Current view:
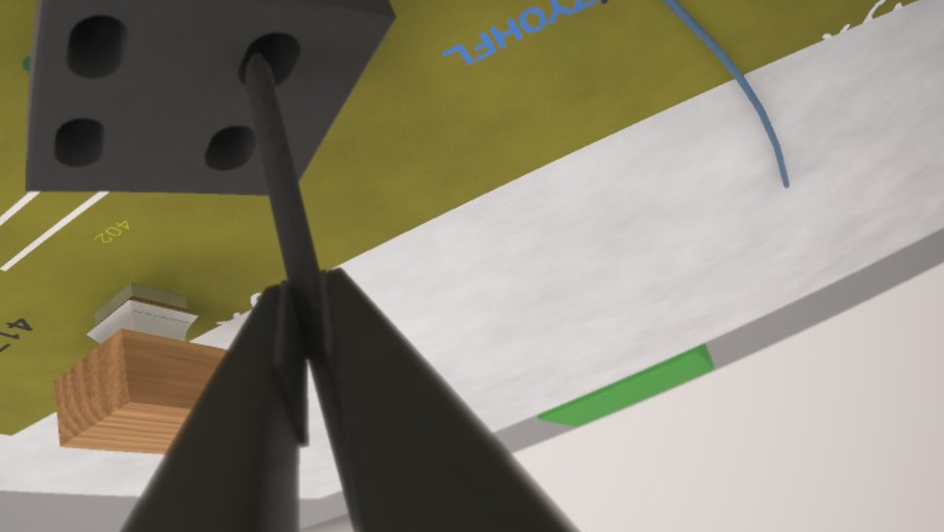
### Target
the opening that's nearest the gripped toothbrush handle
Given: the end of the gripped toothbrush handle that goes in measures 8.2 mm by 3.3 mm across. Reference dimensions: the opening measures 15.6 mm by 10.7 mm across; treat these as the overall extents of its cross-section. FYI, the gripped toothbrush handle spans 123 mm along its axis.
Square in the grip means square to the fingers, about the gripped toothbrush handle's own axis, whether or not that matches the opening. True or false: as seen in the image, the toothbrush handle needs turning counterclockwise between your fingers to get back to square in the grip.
True
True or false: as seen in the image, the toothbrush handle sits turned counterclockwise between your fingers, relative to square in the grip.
False
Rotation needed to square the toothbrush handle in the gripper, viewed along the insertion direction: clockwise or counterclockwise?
Counterclockwise
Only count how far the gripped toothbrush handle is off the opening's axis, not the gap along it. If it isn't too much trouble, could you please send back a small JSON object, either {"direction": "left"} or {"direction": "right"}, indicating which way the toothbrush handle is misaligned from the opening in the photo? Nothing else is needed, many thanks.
{"direction": "left"}
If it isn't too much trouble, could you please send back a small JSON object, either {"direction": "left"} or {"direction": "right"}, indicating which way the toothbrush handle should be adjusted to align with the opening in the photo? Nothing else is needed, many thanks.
{"direction": "right"}
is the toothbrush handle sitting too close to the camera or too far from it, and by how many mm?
too close to the camera, 1 mm
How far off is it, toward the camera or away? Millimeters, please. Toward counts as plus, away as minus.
+1 mm
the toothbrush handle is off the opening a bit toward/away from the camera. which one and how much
toward, 1 mm
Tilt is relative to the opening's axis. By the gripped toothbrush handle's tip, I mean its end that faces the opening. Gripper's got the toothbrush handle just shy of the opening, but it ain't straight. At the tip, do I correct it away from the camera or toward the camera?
Away
